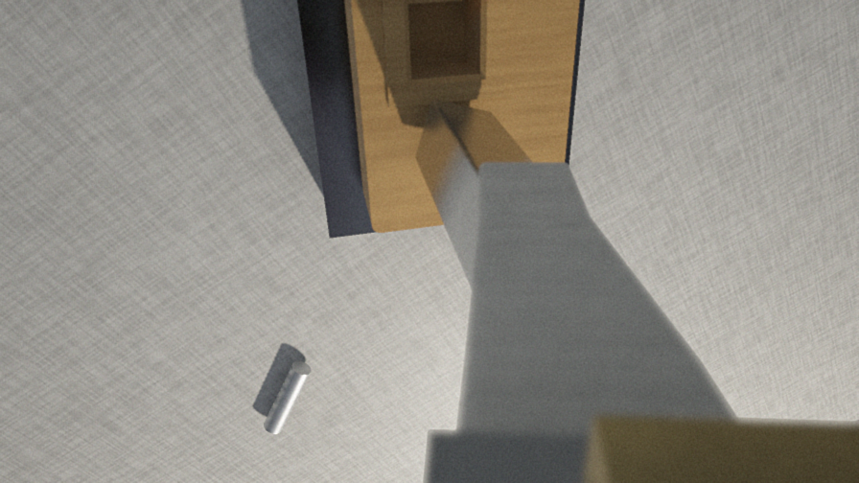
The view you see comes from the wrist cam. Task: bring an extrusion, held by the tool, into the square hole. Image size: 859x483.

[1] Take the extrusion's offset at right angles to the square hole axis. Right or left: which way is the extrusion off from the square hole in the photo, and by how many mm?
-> Right, 2 mm
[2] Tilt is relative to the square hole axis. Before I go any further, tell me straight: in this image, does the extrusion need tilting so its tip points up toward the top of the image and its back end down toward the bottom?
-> No
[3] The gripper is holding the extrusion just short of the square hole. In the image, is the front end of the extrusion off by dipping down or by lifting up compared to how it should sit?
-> up
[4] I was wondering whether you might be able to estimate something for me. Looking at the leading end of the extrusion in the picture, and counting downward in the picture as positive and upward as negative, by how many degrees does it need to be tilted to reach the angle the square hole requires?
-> +2°
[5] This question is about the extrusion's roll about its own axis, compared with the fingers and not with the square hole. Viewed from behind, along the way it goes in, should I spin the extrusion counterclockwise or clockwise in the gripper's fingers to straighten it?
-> counterclockwise
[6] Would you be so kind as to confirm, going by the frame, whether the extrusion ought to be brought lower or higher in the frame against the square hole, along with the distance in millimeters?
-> Higher, 27 mm
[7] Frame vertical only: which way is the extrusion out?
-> Toward the bottom
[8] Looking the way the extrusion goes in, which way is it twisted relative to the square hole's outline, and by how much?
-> Clockwise, 18°
